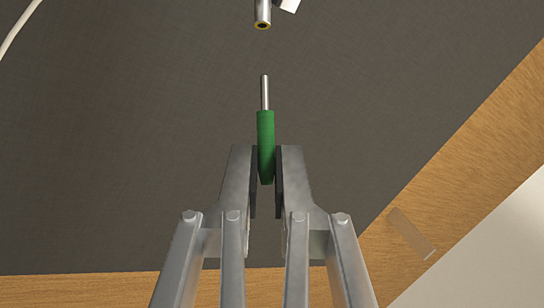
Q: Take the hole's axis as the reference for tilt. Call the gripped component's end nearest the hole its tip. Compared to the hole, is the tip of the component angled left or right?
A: Left.
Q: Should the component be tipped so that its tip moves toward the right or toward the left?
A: Its tip should move toward the right.
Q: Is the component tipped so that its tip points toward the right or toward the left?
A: Its tip points toward the left.
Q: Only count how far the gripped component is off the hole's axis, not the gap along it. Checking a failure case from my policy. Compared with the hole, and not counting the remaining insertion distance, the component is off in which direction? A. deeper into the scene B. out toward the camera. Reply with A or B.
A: A
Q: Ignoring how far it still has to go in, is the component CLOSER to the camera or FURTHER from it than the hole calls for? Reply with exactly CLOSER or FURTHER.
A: FURTHER
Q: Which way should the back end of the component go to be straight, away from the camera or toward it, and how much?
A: Toward the camera, 3 degrees.
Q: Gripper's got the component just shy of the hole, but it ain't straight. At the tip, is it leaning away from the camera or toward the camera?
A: Toward
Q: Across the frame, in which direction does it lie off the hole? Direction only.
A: right
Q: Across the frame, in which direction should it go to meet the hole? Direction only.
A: left
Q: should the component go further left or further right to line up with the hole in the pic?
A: further left
